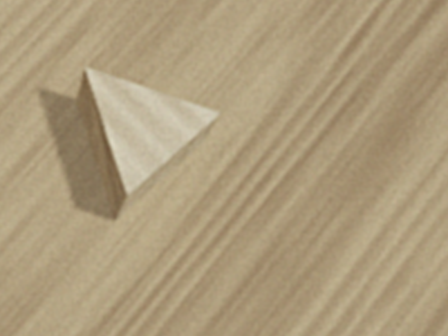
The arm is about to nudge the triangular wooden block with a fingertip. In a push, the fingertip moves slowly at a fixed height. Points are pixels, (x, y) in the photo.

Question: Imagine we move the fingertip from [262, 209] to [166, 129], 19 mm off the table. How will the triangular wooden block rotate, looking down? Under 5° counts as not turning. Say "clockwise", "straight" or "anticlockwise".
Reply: anticlockwise
